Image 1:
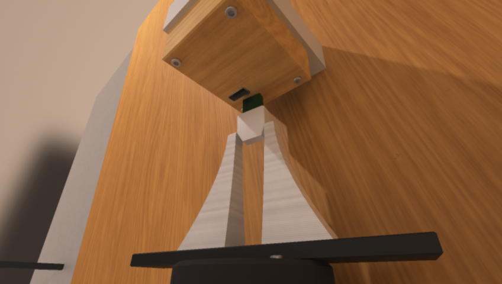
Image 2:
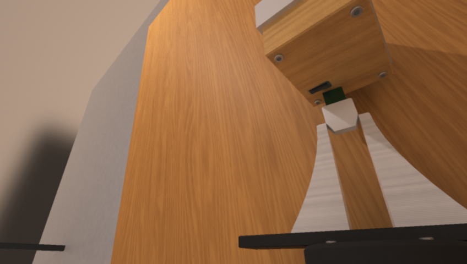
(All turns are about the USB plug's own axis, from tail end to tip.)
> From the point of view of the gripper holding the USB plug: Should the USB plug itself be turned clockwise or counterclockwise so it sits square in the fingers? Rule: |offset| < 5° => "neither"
neither
